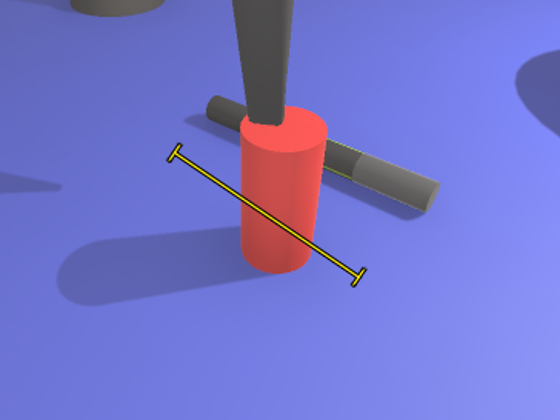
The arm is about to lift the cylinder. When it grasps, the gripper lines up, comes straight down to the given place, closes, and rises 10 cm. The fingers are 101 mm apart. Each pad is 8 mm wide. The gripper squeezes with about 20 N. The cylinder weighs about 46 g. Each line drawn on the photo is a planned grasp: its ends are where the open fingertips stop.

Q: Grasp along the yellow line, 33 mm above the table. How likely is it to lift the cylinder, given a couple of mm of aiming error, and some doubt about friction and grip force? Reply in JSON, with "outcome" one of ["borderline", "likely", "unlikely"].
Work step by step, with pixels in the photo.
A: Open fingertips: [174, 152] and [358, 277]
Way in: clear.
The fingers overlap it by 30 mm from their tips.
They meet a corner or a slope.
That's too steep for friction to hold.
Answer: {"outcome": "unlikely"}
